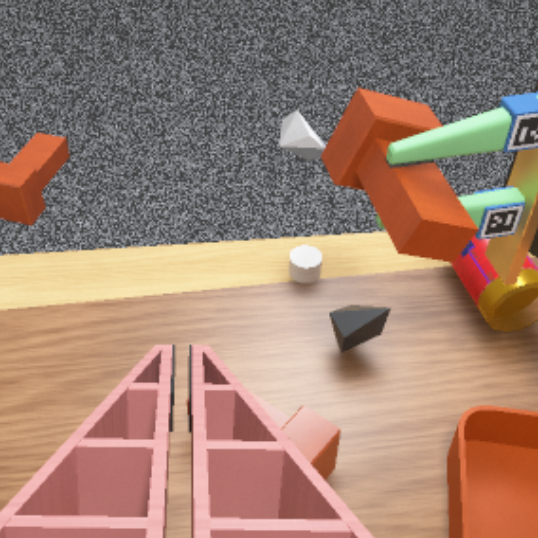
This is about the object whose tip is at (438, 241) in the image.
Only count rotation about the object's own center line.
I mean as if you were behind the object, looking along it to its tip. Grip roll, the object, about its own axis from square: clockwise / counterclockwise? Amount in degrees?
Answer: counterclockwise, 22°

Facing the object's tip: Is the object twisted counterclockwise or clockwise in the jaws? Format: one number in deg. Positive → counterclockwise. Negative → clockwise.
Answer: -22

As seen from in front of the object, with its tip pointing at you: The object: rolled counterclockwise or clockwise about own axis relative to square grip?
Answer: clockwise

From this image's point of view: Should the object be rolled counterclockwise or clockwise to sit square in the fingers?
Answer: counterclockwise
